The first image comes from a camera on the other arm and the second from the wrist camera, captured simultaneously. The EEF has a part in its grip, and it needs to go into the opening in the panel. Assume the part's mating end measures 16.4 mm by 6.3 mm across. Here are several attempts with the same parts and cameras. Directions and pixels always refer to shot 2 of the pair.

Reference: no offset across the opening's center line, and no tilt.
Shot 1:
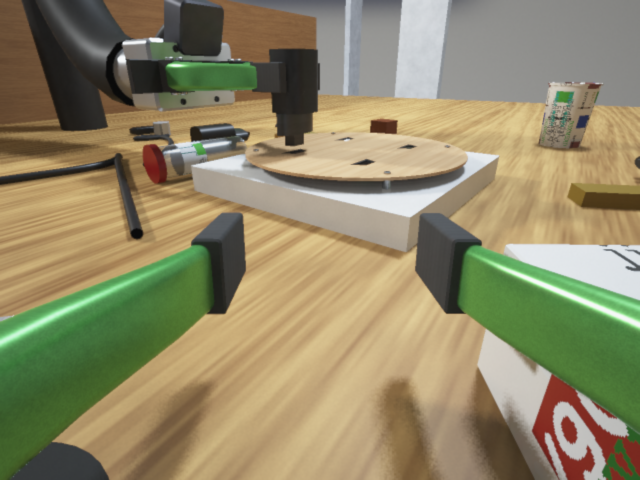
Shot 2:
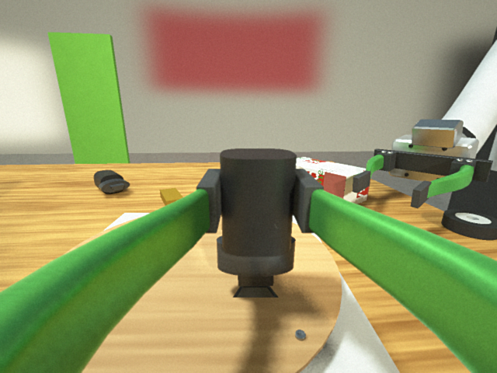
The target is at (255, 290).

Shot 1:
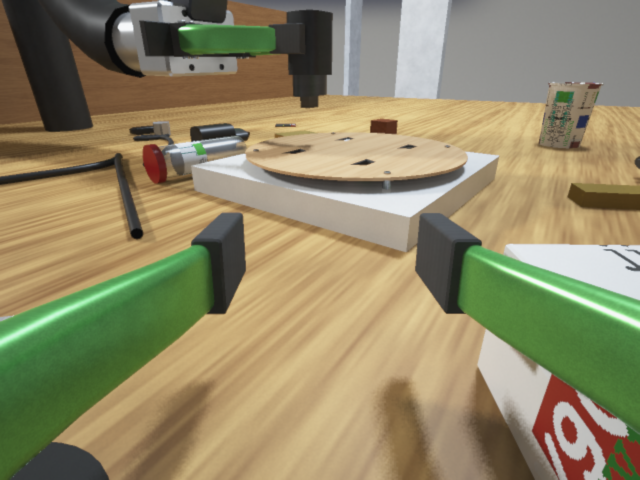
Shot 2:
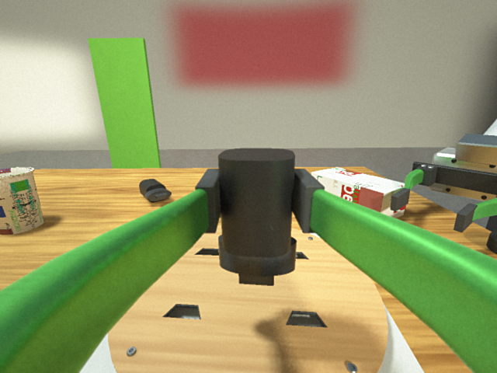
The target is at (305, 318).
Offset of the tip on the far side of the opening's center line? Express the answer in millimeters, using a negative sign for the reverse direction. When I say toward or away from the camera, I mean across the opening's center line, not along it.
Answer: -8.5
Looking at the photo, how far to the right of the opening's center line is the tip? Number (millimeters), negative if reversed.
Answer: -24.9
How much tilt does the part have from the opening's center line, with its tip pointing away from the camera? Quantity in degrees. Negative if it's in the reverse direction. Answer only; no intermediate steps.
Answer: 0

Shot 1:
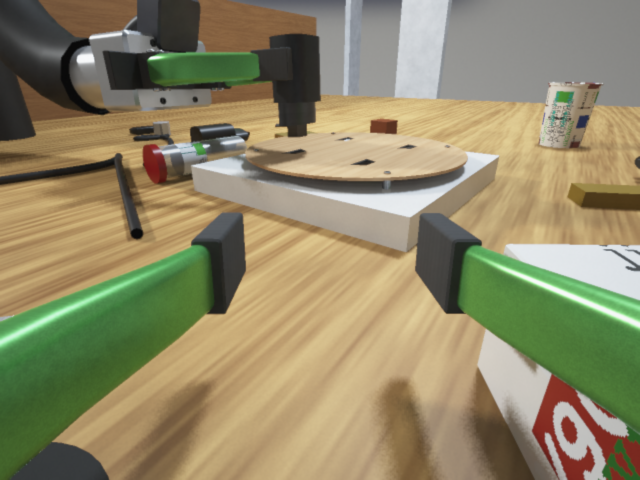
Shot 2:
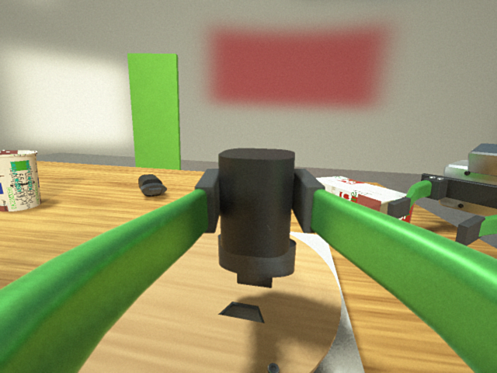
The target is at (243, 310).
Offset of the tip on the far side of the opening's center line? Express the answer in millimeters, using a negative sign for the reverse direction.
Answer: 5.7
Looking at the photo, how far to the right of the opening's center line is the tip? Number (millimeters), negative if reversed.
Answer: 5.0
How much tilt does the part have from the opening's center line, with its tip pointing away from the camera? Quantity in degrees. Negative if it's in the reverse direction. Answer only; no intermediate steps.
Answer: 3
